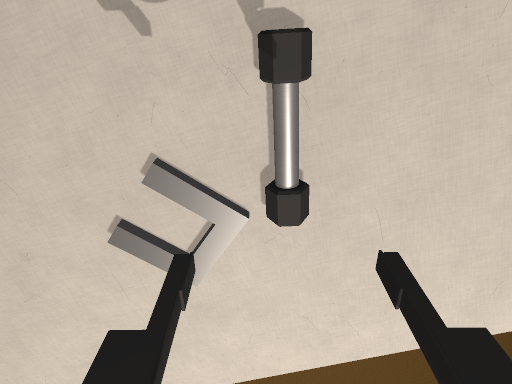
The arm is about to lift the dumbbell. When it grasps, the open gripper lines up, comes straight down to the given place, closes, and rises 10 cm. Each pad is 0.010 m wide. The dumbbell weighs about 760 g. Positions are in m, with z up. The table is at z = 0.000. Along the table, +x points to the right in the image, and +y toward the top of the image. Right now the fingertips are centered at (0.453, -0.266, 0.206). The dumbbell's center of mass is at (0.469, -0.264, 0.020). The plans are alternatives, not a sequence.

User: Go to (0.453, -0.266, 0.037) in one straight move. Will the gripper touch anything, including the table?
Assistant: No

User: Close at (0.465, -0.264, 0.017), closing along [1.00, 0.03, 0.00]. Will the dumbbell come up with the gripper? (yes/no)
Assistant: yes

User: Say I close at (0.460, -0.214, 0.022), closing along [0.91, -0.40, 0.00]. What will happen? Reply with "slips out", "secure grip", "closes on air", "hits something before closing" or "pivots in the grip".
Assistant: slips out

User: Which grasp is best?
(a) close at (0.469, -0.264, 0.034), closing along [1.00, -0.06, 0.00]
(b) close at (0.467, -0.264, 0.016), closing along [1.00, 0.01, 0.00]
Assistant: (b)

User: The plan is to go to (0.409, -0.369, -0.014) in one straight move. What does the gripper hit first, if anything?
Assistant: The dumbbell

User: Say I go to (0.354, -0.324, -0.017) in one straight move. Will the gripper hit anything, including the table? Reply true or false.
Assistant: true
